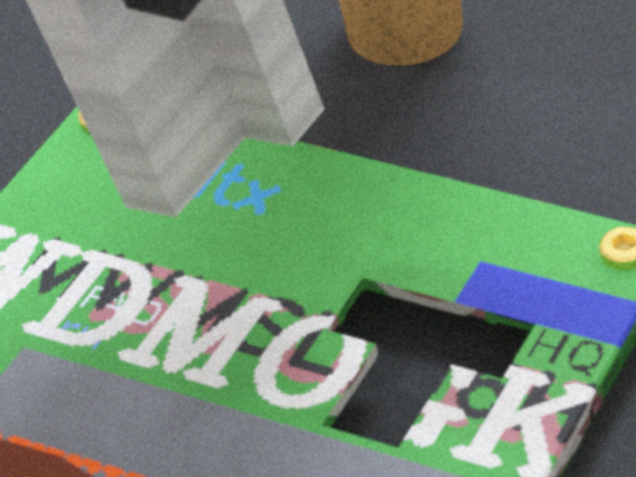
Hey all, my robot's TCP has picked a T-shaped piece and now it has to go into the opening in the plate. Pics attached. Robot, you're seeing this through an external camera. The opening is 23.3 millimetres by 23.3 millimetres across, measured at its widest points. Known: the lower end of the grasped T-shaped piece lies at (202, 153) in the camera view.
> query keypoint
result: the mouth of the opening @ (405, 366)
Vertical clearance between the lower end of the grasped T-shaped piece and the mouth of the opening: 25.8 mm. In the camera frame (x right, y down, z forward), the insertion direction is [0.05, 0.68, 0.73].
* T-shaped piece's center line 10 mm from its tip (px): (171, 82)
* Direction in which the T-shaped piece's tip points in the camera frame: [0.20, 0.70, 0.69]
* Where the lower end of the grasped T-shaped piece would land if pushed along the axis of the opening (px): (244, 315)
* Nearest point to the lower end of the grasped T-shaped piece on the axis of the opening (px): (375, 203)
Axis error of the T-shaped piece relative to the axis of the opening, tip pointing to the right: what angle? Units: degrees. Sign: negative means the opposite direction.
+7.9
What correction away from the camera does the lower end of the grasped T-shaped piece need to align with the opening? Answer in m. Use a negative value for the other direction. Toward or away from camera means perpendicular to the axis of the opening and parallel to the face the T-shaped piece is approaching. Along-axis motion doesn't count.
-0.0141
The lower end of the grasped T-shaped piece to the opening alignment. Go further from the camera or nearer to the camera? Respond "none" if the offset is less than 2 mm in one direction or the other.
Nearer
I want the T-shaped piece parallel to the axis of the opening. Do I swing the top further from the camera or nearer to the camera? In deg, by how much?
4.7 degrees nearer
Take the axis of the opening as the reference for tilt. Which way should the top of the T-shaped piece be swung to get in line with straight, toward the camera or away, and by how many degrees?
Toward the camera, 4.7°
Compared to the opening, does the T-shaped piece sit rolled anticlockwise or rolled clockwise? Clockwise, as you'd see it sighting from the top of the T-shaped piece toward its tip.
Clockwise
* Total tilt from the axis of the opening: 9.2 degrees
